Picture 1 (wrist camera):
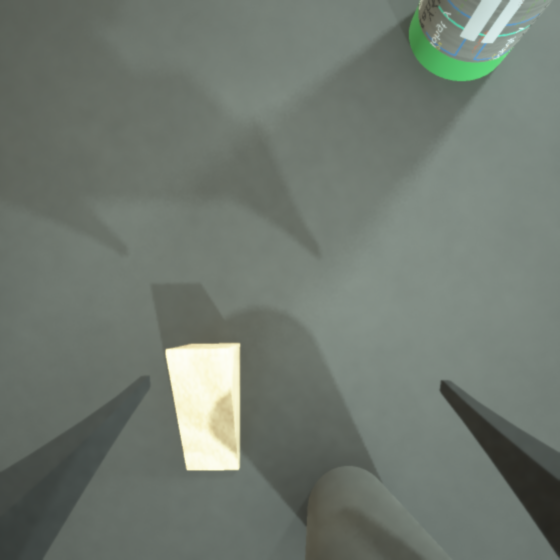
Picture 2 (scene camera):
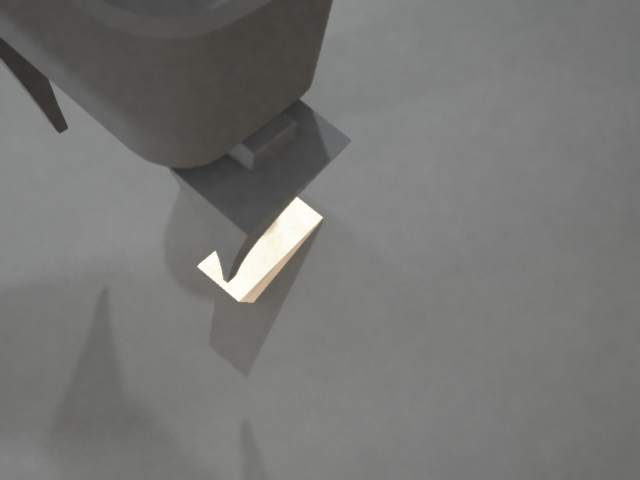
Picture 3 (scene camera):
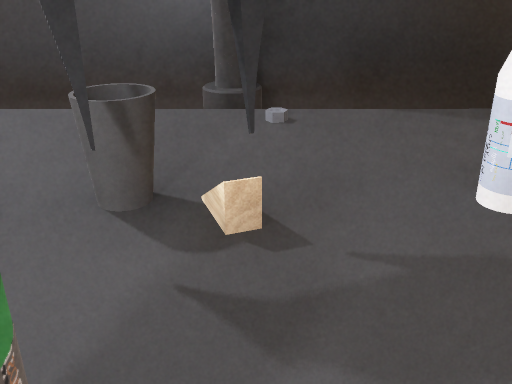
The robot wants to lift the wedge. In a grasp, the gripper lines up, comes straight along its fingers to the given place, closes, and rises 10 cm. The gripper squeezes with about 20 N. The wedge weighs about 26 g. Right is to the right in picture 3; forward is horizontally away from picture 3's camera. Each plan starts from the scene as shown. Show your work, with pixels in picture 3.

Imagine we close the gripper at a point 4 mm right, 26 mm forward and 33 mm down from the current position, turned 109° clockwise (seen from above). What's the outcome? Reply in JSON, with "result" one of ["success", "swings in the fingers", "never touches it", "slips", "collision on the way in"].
Open fingertips: [196, 151] and [179, 203]
Their height above the table: 38 mm
Way in: clear.
Between the pads: nothing. They close 19 mm to the side of it.
Answer: {"result": "never touches it"}

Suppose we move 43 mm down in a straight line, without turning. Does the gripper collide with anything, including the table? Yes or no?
Path of the gripper's tip: [176, 141] to [180, 199]
Height above the table: 71 mm to 29 mm
After 34 mm, a finger hits the wedge at [254, 178].
Answer: Yes

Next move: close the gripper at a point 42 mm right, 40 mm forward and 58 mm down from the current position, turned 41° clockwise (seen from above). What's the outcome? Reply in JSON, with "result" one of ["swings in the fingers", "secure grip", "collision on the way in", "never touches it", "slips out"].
Open fingertips: [184, 187] and [305, 207]
Their height above the table: 13 mm
Way in: clear.
The fingers overlap it by 11 mm from their tips.
They meet a corner or a slope.
That's too steep for friction to hold.
Answer: {"result": "slips out"}

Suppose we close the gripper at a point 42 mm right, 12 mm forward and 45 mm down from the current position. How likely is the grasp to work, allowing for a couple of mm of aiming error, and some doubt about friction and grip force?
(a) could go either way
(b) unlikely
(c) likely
Open fingertips: [170, 206] and [307, 186]
Their height above the table: 26 mm
Way in: clear.
The fingers overlap it by 12 mm from their tips.
Width at the pads: 28 mm
Once gripped, the pads press on it head-on.
Weight: about 26 g
Center of mass: [233, 201]
The pads can hold that.
Answer: c

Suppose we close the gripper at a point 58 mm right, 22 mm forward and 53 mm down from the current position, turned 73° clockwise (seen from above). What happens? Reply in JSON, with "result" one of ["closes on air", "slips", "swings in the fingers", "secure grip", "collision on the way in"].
Open fingertips: [225, 178] and [309, 224]
Their height above the table: 19 mm
Way in: clear.
The fingers overlap it by 7 mm from their tips.
They meet a corner or a slope.
That's too steep for friction to hold.
Answer: {"result": "slips"}

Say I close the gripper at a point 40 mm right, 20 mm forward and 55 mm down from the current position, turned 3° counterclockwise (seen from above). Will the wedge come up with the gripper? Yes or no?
Open fingertips: [170, 214] and [301, 192]
Their height above the table: 17 mm
Way in: clear.
The fingers overlap it by 15 mm from their tips.
Width at the pads: 27 mm
Once gripped, the pads press on it head-on.
Weight: about 26 g
Center of mass: [233, 201]
The pads can hold that.
Answer: Yes

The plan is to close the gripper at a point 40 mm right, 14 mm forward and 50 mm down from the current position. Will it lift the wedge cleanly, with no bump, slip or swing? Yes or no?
Open fingertips: [167, 211] and [302, 191]
Their height above the table: 21 mm
Way in: clear.
The fingers overlap it by 14 mm from their tips.
Width at the pads: 27 mm
Once gripped, the pads press on it head-on.
Weight: about 26 g
Center of mass: [233, 201]
The pads can hold that.
Answer: Yes
